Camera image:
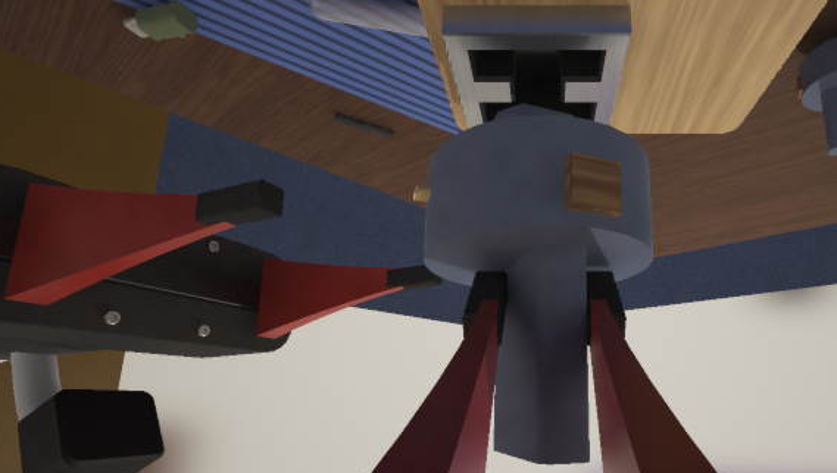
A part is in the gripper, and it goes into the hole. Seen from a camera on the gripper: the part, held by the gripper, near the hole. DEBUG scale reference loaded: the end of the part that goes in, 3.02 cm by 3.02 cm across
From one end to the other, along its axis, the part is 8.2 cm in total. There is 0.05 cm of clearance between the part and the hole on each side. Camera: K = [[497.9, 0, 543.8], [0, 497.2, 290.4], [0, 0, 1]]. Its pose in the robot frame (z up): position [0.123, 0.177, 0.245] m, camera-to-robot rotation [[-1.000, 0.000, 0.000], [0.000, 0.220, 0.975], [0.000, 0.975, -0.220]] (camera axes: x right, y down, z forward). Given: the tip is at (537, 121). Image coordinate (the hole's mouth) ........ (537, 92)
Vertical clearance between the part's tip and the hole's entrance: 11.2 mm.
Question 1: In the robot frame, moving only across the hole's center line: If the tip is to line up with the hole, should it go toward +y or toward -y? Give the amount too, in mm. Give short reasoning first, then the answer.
Move to the right ≈ 0.0 mm, along [-1.00, 0.01, 0.00]
Move further from the camera ≈ 3.8 mm, along [0.01, 1.00, 0.00]
y: 0.0 × 0.01 + 3.8 × 1.0 = 3.8 mm
Answer: +y, 3.8 mm

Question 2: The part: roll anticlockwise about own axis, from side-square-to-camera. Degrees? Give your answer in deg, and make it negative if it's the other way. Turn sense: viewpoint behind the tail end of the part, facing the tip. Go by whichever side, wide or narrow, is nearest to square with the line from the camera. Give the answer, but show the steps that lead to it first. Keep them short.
Across its tip, its midline runs from (514, 116) to (559, 126)
Square to the camera, that would run from (513, 121) to (561, 122)
So it's rolled about 21° clockwise
Answer: -21

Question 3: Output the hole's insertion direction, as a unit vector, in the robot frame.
[0.00, 0.00, -1.00]

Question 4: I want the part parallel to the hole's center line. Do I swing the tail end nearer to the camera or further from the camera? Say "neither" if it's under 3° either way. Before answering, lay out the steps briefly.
Tip at (537, 121)
50 mm back along its center line: (537, 312)
If it were straight, that would be at (537, 312)
The difference has a component of 0.0 px further from the camera
At about 0.75 px/mm, that's 0.0 / 0.75 = 0.0 mm
Its tail end leans asin(0.0 / 50) = 0° that way
Answer: neither

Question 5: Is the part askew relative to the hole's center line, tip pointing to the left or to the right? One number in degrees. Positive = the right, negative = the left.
0

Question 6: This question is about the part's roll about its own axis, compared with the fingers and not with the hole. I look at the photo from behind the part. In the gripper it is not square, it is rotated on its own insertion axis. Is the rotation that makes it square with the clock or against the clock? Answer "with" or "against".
against

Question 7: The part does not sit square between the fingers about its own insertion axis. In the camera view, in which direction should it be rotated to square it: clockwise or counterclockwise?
Counterclockwise

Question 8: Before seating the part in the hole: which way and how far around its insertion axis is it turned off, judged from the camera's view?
clockwise 22°

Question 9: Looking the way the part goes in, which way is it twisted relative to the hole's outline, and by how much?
Clockwise, 22°

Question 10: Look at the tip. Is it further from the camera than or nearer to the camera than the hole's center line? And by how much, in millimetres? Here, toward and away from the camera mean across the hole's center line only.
nearer, 3.8 mm

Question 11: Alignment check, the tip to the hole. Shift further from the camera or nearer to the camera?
further

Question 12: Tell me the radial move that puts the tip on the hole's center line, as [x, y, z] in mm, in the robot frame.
[0.1, 3.8, 0.0]

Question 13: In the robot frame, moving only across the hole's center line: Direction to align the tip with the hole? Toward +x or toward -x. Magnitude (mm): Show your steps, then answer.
Move to the right ≈ 0.0 mm, along [-1.00, 0.01, 0.00]
Move further from the camera ≈ 3.8 mm, along [0.01, 1.00, 0.00]
x: 0.0 × -1.0 + 3.8 × 0.01 = 0.0 mm
Answer: 0.0 mm

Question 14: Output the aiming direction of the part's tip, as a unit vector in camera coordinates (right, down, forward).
[0.00, -0.98, 0.22]

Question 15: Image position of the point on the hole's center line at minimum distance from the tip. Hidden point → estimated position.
(537, 129)

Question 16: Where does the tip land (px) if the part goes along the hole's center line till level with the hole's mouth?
(537, 83)
